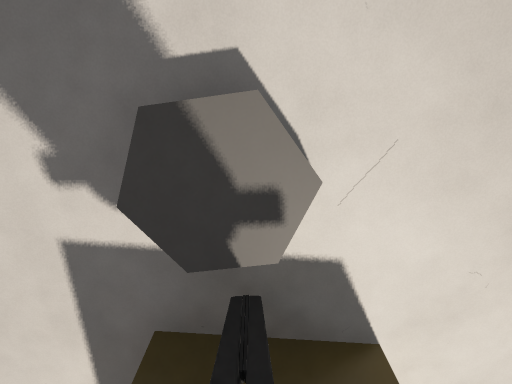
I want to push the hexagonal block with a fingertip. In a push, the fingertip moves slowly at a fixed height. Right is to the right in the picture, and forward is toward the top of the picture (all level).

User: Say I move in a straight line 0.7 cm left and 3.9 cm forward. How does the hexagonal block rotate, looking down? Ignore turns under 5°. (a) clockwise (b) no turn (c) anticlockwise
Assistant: b
